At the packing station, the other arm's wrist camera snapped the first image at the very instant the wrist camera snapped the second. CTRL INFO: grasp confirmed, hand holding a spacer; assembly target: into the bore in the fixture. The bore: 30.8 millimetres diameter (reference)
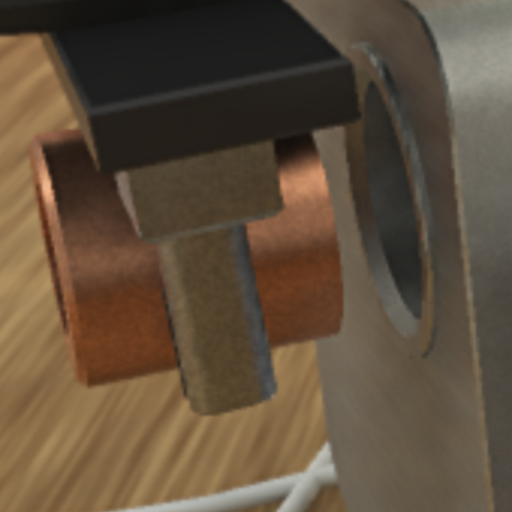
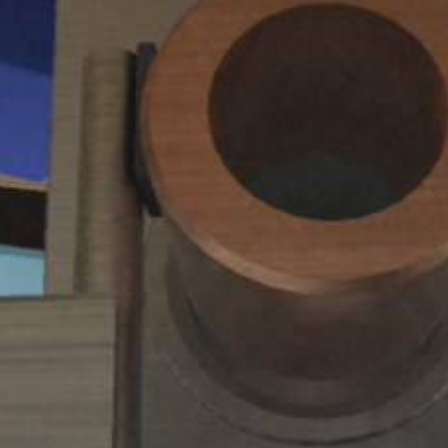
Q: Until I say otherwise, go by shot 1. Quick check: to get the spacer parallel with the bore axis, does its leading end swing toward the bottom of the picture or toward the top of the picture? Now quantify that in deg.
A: 0°
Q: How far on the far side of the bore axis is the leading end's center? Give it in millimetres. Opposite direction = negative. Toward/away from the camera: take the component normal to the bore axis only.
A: +0.2
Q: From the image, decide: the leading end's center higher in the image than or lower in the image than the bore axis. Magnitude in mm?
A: 0.0 mm
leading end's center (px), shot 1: (310, 215)
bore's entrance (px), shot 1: (381, 202)
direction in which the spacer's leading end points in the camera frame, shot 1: [0.91, -0.19, 0.37]
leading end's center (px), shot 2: (321, 239)
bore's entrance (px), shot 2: (317, 267)
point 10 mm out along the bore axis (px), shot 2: (319, 235)
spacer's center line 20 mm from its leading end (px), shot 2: (326, 160)
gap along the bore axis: 9.0 mm
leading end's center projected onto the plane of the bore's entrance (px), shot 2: (319, 266)
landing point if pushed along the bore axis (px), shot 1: (380, 202)
